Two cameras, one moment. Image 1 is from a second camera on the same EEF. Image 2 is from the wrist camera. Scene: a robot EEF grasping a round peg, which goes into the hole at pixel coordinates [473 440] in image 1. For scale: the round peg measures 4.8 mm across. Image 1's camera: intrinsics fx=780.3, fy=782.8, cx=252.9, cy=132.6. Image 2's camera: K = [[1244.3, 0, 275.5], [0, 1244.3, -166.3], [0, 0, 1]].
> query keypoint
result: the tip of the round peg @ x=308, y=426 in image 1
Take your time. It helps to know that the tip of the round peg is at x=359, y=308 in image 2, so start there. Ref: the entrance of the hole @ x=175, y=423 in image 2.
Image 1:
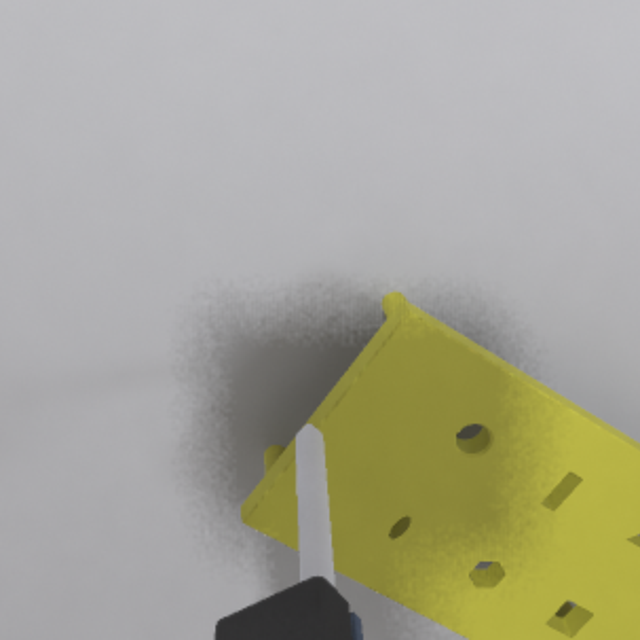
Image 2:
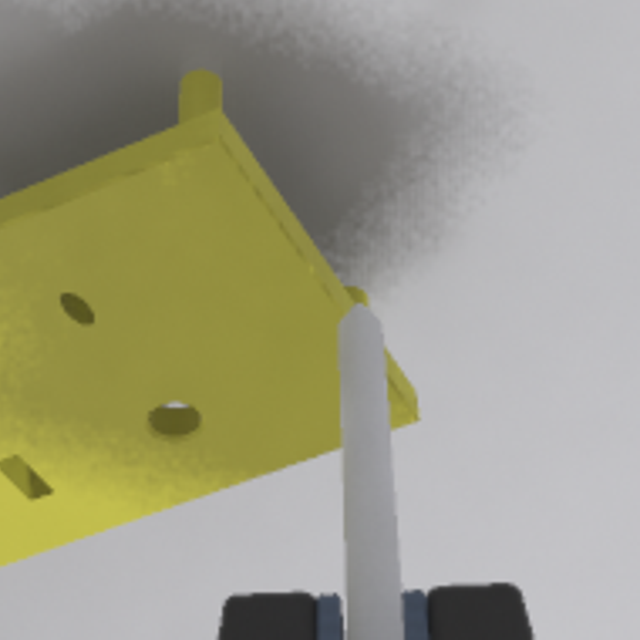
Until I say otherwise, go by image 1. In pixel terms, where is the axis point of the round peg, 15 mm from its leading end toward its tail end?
x=312, y=496
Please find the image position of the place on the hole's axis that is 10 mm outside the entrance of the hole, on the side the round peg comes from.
x=492, y=479
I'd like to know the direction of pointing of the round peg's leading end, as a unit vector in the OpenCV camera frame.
[0.02, -0.38, 0.92]
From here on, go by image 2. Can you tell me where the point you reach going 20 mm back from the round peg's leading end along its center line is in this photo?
x=367, y=463
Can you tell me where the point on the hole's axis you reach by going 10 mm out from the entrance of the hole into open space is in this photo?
x=171, y=501
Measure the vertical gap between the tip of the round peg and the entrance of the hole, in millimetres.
3.8
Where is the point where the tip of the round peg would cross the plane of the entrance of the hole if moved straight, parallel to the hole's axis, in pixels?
x=356, y=281
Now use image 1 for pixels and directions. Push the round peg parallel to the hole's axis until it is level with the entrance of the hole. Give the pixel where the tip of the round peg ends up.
x=306, y=413
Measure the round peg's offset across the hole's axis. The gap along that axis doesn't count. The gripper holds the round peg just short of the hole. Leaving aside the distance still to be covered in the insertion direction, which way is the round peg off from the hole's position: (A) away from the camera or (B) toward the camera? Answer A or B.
B
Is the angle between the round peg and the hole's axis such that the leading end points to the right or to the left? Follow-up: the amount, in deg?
6° right
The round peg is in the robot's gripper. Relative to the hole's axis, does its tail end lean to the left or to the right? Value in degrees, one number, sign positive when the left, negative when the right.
+6
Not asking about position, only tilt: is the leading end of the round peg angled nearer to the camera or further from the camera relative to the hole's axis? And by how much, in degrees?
5° nearer
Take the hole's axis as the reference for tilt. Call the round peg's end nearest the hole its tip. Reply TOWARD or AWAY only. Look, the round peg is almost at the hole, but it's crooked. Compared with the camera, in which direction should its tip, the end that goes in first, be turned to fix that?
AWAY
